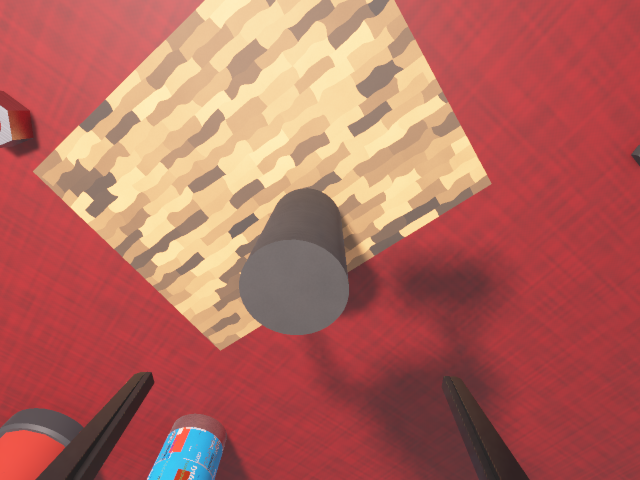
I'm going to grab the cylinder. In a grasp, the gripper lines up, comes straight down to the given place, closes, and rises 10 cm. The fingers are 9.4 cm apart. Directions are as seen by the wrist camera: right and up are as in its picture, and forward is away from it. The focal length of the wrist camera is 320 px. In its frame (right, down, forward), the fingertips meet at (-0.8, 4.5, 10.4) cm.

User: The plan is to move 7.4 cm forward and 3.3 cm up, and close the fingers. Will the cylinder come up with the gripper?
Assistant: Yes

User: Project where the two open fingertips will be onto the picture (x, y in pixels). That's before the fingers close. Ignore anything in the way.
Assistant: (222, 261) and (390, 262)

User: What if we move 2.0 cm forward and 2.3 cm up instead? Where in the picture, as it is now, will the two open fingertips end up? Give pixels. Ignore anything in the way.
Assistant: (179, 295) and (422, 297)

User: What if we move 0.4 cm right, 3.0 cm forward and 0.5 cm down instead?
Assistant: (199, 357) and (423, 360)

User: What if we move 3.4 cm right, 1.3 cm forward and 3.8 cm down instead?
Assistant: (263, 463) and (522, 469)

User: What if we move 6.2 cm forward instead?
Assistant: (215, 325) and (396, 327)

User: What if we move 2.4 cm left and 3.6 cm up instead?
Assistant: (82, 267) and (368, 269)

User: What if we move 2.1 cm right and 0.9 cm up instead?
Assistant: (218, 349) and (507, 352)

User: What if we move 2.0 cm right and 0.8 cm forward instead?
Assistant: (222, 367) and (491, 371)

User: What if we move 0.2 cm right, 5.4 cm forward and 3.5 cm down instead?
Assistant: (214, 400) and (404, 404)
